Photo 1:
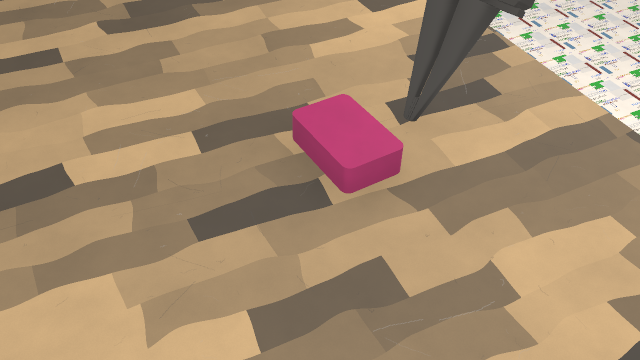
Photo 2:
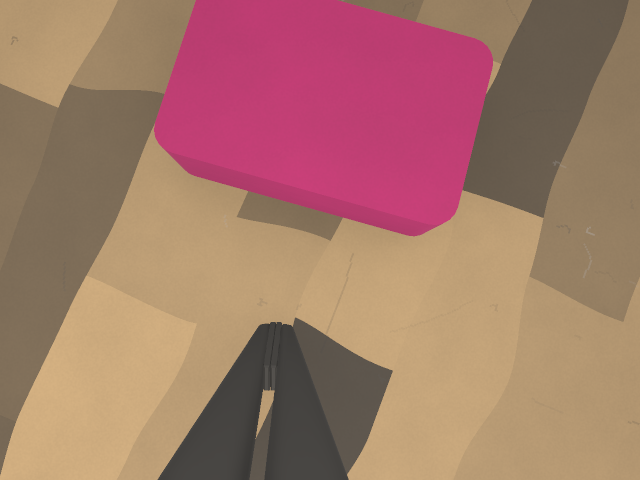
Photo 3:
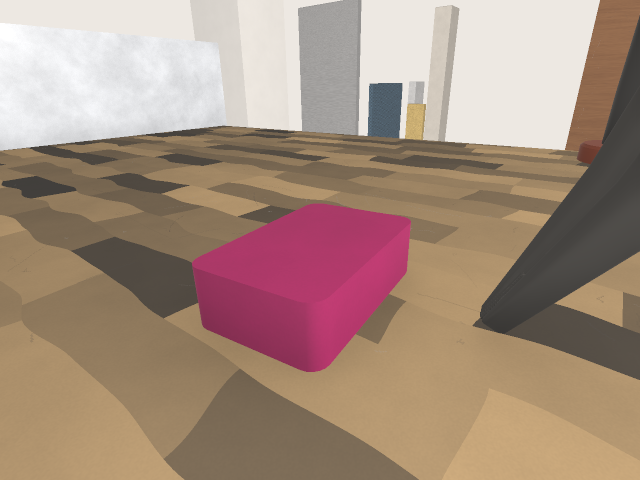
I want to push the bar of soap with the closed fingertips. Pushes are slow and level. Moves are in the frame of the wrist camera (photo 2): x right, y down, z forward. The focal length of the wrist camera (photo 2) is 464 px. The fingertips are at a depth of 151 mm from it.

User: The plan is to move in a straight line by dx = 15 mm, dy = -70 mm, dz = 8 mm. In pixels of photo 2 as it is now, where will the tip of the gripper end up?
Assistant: [323, 124]

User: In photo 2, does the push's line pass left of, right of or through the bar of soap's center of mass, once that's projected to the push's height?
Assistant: Through it

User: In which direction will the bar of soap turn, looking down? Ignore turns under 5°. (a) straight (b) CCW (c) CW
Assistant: a

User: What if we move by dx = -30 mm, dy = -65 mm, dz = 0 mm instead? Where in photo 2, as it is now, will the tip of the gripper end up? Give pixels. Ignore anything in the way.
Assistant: [184, 132]

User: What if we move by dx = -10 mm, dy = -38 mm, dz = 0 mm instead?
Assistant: [244, 216]

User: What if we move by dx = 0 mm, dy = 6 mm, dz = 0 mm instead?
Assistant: [276, 351]

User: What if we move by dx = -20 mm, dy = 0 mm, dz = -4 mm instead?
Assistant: [211, 335]

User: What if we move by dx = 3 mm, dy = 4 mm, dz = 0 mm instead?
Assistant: [285, 345]
